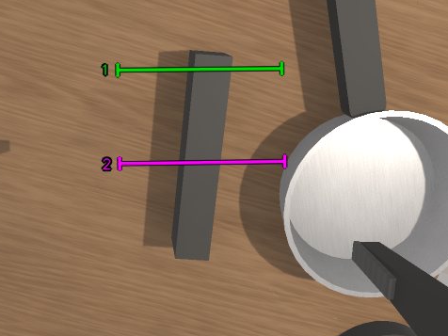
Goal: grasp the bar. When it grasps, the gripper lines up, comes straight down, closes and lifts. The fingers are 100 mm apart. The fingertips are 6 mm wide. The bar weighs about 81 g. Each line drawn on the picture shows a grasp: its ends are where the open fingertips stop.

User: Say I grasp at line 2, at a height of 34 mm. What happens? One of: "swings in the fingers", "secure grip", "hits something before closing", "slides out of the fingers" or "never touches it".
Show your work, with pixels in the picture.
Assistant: Open fingertips: (119, 163) and (284, 161)
Way in: clear.
Between the pads: nothing. They close 2 mm short of it.
Answer: never touches it
